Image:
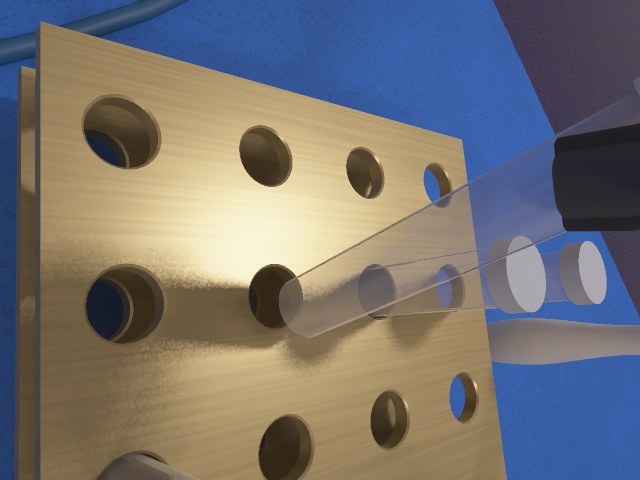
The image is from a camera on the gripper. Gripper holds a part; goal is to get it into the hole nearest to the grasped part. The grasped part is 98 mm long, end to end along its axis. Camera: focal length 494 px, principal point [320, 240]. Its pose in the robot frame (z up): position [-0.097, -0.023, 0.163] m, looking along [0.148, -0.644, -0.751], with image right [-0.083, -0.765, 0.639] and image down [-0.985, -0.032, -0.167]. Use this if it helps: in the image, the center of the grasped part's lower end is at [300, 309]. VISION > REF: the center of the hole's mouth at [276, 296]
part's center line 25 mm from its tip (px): [365, 277]
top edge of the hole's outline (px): [273, 266]
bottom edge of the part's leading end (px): [308, 335]
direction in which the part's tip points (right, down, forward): [-0.67, 0.40, 0.62]
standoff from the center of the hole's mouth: 8.6 mm
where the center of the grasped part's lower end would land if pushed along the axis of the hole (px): [282, 310]
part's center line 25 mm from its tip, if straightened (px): [363, 302]
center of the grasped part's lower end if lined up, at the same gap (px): [294, 294]
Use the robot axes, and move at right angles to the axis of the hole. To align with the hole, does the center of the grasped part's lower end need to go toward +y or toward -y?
+y
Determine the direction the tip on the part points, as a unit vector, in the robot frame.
[-0.24, 0.10, -0.96]
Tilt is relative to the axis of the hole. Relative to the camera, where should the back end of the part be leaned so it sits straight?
Toward the camera
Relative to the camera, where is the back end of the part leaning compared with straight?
Away from the camera
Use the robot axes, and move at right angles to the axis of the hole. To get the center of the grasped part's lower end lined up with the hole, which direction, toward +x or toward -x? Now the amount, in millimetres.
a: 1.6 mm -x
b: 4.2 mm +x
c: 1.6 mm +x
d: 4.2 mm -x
b
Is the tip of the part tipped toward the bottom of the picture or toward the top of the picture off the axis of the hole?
down
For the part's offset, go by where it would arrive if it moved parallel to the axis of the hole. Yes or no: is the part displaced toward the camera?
No
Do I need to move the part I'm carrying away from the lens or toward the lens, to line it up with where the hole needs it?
I need to move it toward the lens.
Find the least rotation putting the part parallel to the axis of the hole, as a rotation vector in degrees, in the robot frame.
[-6, -14, 0]
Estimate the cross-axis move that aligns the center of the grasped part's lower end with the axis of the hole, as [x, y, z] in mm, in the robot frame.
[4.2, 1.6, 0.0]
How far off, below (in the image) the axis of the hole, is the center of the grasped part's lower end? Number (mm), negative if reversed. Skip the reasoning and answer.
4.2
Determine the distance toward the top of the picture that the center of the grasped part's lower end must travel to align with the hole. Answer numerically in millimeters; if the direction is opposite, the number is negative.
4.2
